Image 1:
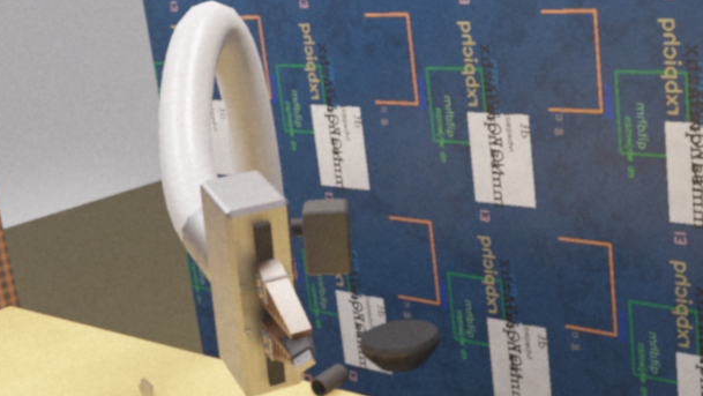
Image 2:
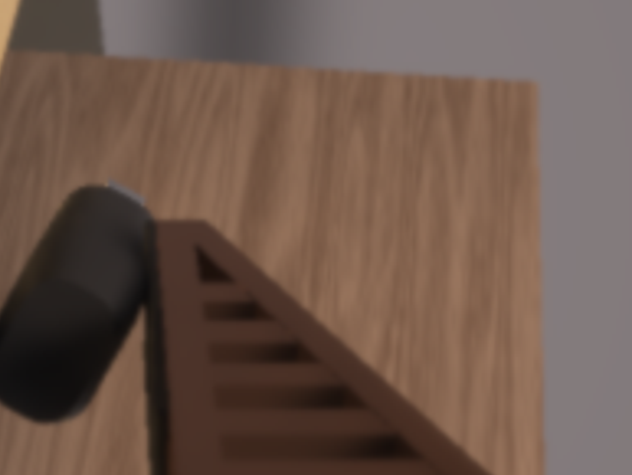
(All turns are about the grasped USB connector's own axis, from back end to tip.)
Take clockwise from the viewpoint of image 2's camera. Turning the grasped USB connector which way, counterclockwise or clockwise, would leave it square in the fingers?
counterclockwise
